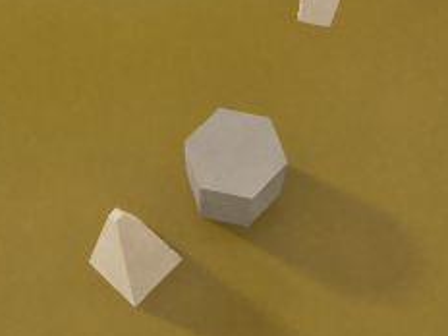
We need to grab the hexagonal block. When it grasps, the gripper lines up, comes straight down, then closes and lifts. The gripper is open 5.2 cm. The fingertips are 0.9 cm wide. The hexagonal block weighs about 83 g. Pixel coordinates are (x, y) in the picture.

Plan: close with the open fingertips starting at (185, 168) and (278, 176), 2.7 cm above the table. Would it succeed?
No.
